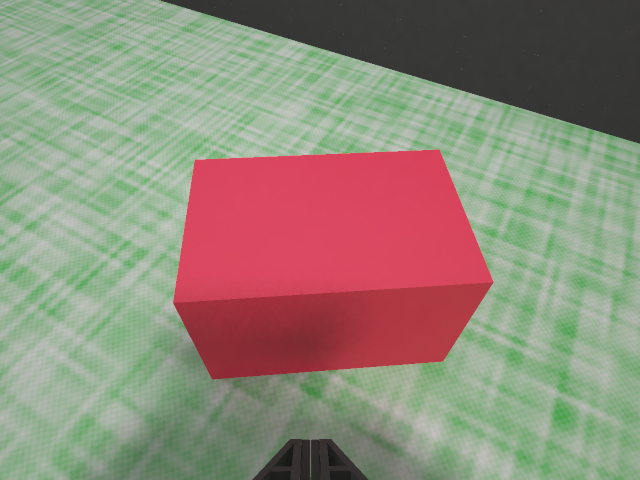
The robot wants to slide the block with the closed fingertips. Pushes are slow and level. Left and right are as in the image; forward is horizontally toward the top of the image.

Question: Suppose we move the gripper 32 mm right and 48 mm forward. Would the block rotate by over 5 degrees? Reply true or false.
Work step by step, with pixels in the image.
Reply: The push goes from (310, 449) to (408, 294).
In the image, it goes mostly up.
The center of mass is at (324, 265). Projected to the push's height, it's at (325, 256).
The push's line passes right of the center of mass.
Pushing up, right of the center of mass, turns it counterclockwise.
Answer: true
